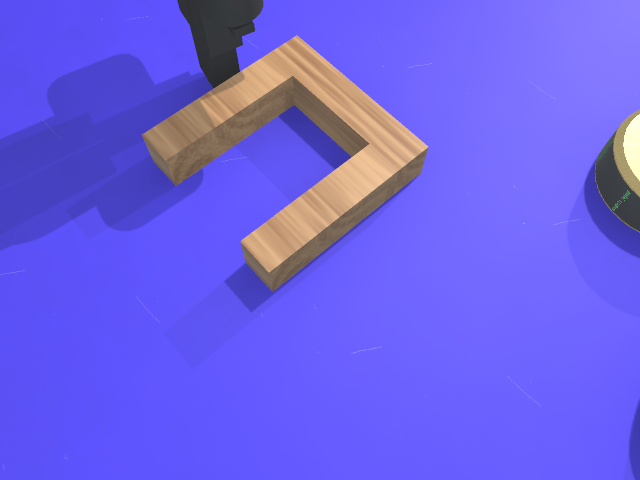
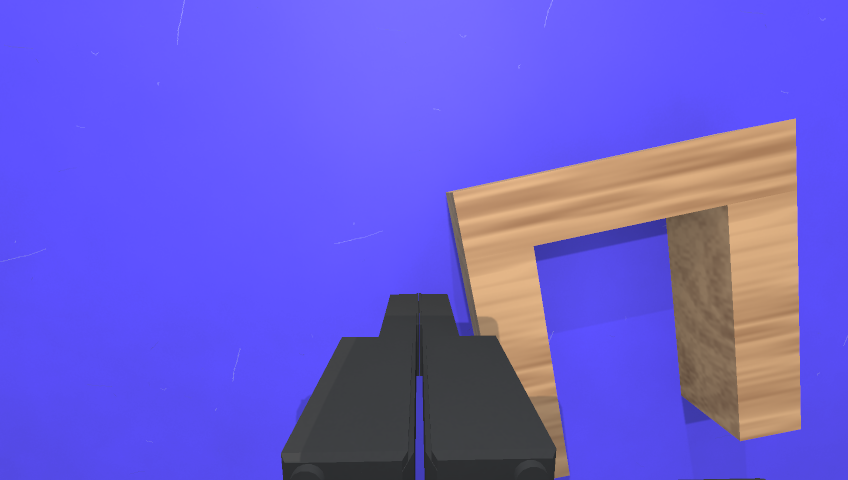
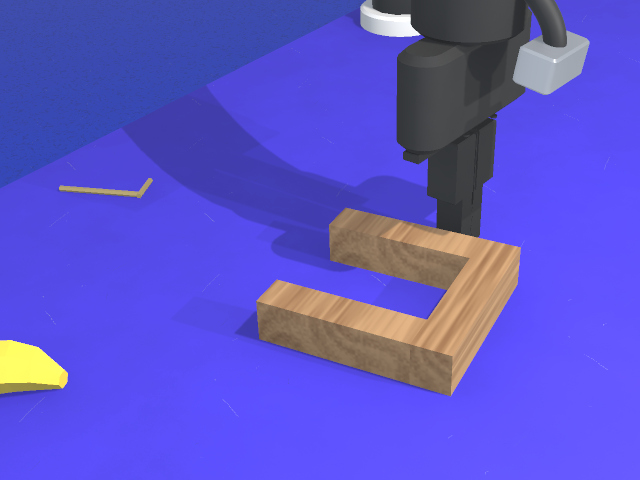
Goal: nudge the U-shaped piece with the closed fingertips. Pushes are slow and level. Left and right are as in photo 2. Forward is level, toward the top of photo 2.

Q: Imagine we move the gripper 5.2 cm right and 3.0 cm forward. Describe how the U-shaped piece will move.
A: It slides, and turns clockwise by about 15° (seen from above).
